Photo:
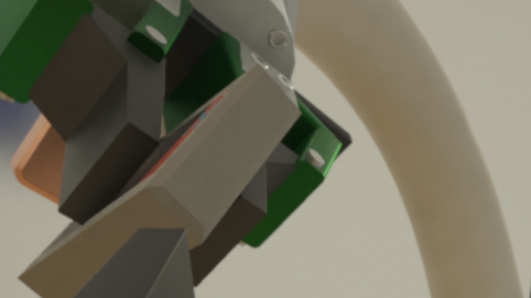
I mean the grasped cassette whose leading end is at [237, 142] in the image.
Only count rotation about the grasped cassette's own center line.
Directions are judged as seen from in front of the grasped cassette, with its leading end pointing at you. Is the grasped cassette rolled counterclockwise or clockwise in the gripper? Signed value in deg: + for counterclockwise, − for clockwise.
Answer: -15

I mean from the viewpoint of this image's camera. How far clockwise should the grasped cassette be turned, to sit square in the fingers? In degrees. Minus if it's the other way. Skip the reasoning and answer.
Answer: -15

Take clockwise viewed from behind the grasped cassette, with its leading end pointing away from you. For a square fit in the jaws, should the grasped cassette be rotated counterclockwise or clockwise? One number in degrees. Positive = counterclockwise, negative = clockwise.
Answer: -15

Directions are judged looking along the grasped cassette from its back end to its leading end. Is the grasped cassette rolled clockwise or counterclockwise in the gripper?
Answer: counterclockwise
